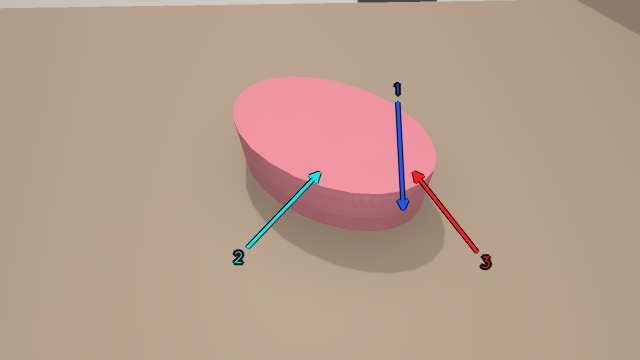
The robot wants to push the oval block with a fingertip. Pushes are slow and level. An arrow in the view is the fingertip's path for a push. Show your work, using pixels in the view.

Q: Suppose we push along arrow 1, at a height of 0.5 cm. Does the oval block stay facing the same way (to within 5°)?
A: Center of mass: (329, 150)
Path: (397, 103) to (403, 208)
Looking along the push, its line passes 3.7 cm left of the center of mass.
Pushing on the left turns it clockwise.
Answer: No.
